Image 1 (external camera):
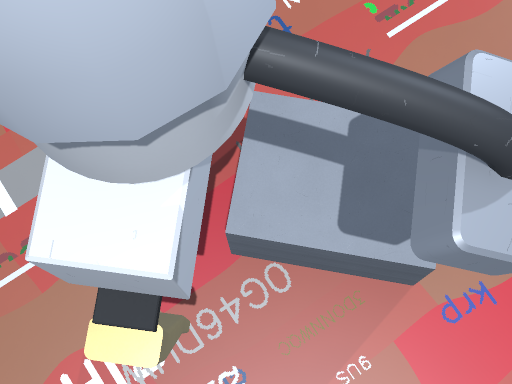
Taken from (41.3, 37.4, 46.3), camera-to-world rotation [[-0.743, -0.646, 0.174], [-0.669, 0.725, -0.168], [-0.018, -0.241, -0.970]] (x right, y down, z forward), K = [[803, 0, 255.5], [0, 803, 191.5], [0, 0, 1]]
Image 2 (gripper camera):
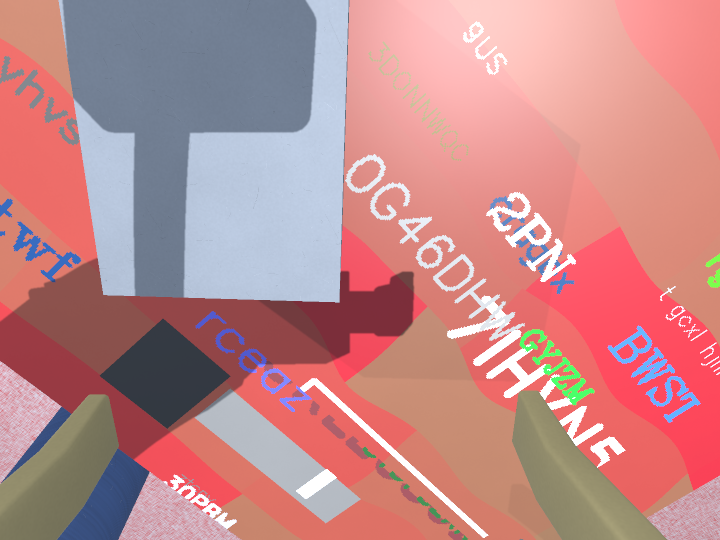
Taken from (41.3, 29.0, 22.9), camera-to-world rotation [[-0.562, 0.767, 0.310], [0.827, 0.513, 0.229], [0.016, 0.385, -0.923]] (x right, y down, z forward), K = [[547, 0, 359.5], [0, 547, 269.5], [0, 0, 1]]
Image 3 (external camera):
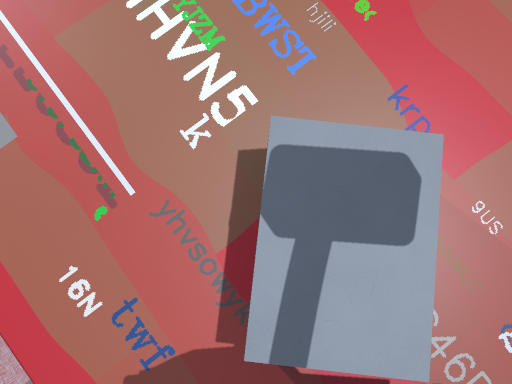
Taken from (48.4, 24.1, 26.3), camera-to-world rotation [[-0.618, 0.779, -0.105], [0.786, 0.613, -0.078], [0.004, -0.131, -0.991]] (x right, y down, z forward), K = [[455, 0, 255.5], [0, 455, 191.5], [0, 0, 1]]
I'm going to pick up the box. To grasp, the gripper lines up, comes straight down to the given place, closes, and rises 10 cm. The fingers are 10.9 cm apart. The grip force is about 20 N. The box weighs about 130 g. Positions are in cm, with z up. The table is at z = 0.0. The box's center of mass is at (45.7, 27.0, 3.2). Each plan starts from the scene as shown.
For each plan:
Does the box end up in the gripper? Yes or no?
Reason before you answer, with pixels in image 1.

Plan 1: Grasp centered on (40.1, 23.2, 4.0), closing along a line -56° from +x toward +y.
Open fingertips: (454, 305) and (469, 110)
Their height above the table: 4.0 cm
Way in: clear.
Between the pads: nothing. They close 0.4 cm to the side of it.
Answer: No

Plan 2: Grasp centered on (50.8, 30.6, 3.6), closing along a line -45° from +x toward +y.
Open fingertips: (220, 84) and (227, 276)
Their height above the table: 3.6 cm
Way in: clear.
The fingers overlap it by 2.8 cm from their tips.
They meet a corner or a slope.
That's too steep for friction to hold.
Answer: No

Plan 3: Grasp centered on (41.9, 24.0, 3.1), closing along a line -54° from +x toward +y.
Open fingertips: (418, 297) and (428, 105)
Their height above the table: 3.1 cm
Way in: clear.
The fingers overlap it by 3.4 cm from their tips.
Width at the pads: 7.7 cm
Once gripped, the pads press on it head-on.
Weight: about 130 g
Center of mass: (336, 192), 5.0 cm horizontally from the middle of where it's gripped
The pads can hold that.
Answer: Yes

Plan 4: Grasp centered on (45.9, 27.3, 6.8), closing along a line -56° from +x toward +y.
Open fingertips: (322, 282) and (346, 76)
Their height above the table: 6.8 cm
Way in: clear.
Between the pads: nothing. They close 0.4 cm short of it.
Answer: No

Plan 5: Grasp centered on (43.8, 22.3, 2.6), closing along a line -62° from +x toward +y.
Open fingertips: (394, 248) and (433, 68)
Their height above the table: 2.6 cm
Way in: a finger hits the box at (387, 232).
Answer: No

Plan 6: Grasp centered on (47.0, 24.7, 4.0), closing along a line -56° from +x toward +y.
Open fingertips: (334, 240) and (356, 52)
Their height above the table: 4.0 cm
Way in: a finger hits the box at (320, 231).
Answer: No
